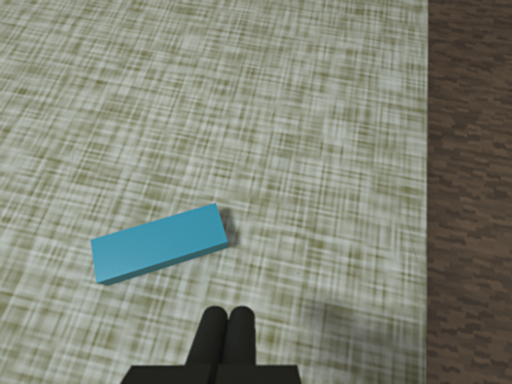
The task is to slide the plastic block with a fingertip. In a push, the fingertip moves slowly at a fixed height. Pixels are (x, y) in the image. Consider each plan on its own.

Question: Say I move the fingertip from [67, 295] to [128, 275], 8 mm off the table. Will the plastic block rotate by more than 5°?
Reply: Yes.

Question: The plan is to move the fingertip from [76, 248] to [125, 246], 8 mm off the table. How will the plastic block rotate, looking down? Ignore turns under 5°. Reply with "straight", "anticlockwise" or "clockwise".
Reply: straight

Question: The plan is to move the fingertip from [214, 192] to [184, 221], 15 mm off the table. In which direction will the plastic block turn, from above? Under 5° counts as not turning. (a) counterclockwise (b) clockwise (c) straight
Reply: b

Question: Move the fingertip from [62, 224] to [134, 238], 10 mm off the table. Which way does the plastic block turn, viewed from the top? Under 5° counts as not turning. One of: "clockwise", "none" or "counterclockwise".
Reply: counterclockwise

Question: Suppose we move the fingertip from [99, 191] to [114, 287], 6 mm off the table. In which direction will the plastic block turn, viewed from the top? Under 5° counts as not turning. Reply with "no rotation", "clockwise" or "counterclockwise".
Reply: counterclockwise

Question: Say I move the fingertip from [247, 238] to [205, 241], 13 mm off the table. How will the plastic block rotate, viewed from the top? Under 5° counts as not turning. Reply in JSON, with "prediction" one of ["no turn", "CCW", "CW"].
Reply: {"prediction": "no turn"}
